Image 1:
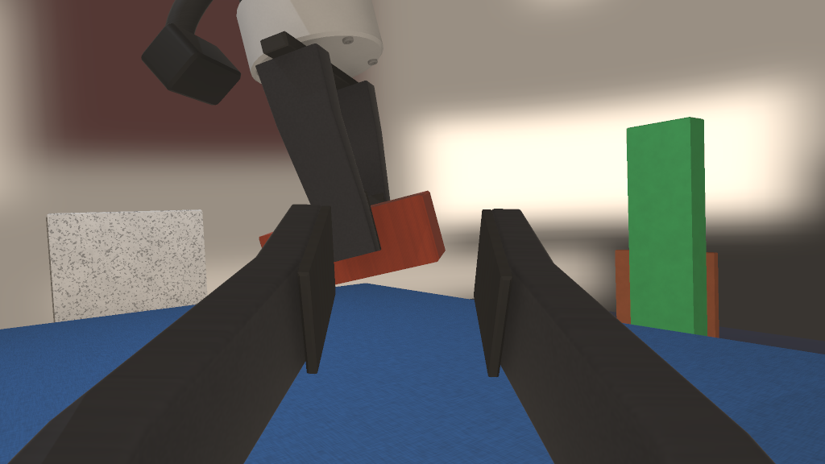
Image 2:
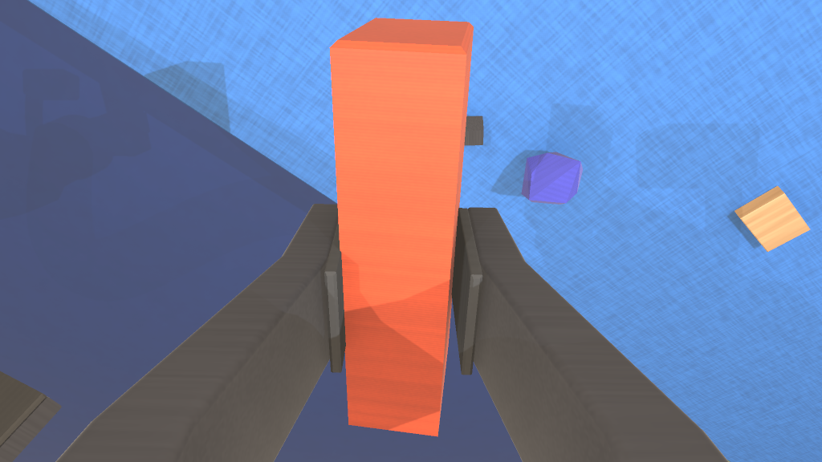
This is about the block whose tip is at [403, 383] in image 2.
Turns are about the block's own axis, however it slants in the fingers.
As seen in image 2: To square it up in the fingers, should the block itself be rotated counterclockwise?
yes
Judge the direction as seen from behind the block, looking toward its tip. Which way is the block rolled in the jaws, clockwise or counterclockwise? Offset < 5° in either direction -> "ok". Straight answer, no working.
clockwise
